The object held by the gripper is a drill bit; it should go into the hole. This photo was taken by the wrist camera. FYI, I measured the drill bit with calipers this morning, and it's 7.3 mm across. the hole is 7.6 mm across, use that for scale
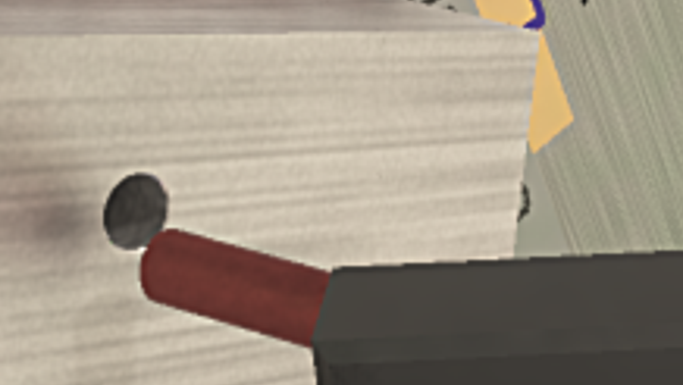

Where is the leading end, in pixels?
[160, 264]

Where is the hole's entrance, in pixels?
[137, 212]

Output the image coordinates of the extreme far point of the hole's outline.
[165, 223]

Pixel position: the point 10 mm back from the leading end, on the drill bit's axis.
[243, 288]

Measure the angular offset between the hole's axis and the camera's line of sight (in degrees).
41 degrees

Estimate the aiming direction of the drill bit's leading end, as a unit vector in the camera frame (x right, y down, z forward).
[-0.87, -0.25, 0.41]

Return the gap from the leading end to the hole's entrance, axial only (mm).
7.0 mm

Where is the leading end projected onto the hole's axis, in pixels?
[184, 230]

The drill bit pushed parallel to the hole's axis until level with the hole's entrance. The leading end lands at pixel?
[113, 246]

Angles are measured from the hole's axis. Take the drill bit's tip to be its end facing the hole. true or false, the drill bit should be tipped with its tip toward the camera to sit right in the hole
false

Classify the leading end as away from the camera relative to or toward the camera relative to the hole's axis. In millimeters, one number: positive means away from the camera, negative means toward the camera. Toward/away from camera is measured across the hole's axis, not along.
-1.3

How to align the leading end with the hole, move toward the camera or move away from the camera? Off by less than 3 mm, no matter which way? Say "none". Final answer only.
none

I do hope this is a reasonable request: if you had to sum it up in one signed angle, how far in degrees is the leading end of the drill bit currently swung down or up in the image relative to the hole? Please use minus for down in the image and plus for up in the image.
-4°

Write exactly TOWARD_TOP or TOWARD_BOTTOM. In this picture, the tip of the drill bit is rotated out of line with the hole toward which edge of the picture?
TOWARD_BOTTOM

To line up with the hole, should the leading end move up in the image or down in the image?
Up

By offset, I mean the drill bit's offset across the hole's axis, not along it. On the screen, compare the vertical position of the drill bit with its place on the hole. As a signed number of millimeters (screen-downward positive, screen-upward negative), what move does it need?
-3.8 mm
